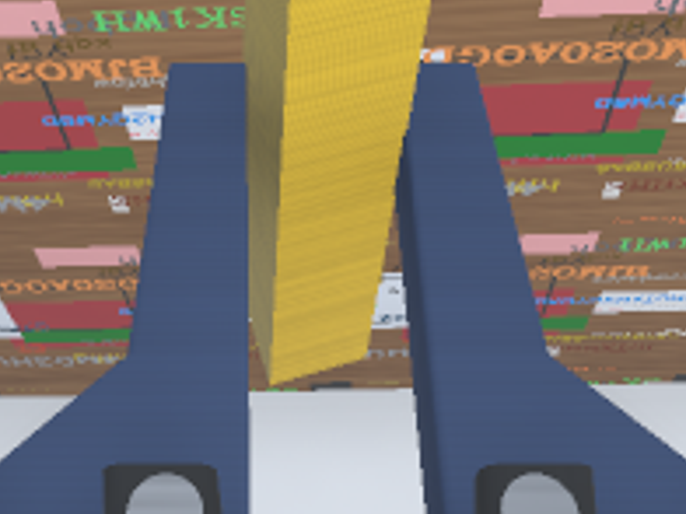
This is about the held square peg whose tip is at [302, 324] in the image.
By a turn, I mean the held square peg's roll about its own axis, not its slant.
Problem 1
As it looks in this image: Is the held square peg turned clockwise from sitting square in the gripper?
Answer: No
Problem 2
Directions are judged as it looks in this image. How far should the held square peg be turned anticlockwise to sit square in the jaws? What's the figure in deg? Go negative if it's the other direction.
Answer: -16
